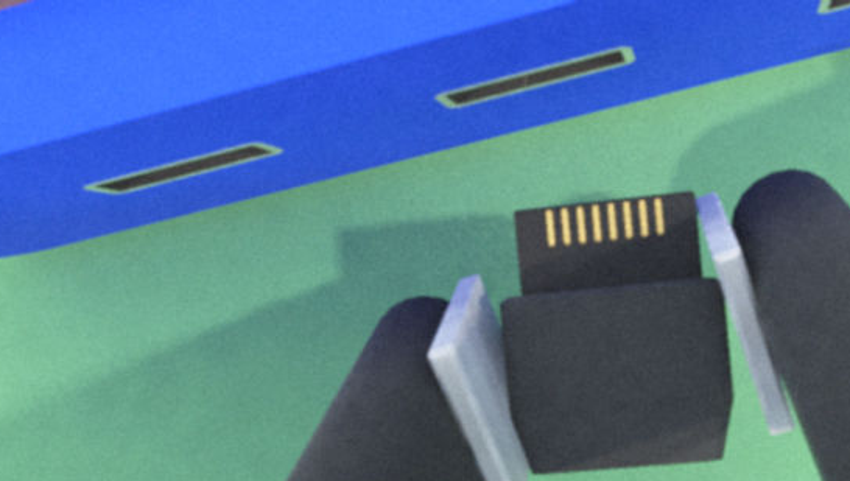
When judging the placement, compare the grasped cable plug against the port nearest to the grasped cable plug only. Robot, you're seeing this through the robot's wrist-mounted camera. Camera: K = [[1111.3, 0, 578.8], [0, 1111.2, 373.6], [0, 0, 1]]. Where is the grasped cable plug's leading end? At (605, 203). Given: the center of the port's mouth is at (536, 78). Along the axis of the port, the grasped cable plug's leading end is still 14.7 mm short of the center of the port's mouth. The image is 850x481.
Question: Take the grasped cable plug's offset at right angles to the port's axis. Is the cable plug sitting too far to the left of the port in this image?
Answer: No
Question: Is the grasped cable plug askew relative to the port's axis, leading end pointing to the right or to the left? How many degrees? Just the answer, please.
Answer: 7 degrees right
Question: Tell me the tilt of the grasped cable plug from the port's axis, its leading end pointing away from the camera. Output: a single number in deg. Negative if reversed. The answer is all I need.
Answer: 1
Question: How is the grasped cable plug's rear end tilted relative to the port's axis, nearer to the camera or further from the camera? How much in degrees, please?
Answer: 1 degree nearer
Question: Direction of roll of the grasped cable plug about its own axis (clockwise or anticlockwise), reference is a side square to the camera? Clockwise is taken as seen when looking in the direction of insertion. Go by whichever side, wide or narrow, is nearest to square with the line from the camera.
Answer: anticlockwise
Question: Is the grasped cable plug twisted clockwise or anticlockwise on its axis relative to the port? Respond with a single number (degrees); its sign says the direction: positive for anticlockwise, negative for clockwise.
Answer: 0
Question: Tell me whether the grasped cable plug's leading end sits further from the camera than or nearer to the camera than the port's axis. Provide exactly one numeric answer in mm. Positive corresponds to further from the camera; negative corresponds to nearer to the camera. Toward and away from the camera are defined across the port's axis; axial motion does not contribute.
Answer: -2.4
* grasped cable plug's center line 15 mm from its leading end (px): (618, 347)
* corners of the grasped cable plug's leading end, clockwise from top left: (512, 210), (694, 190), (695, 197), (523, 216)
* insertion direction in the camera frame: [-0.22, -0.98, -0.04]
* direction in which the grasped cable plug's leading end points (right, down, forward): [-0.09, -1.00, -0.02]
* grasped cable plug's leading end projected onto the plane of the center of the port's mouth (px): (574, 63)
